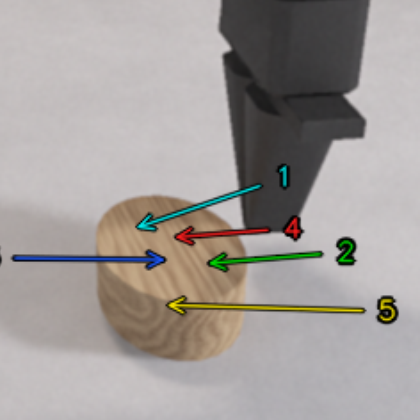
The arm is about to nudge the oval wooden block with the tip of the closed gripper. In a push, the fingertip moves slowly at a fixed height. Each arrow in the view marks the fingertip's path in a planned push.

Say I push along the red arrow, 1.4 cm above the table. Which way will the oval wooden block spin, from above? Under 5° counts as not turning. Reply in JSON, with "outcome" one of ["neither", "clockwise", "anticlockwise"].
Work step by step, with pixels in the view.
The push goes from (268, 230) to (177, 237).
In the view, it goes mostly left.
The center of mass is at (169, 272). Projected to the push's height, it's at (169, 263).
The push's line passes above the center of mass.
Pushing left, above the center of mass, turns it counterclockwise.
Answer: {"outcome": "anticlockwise"}
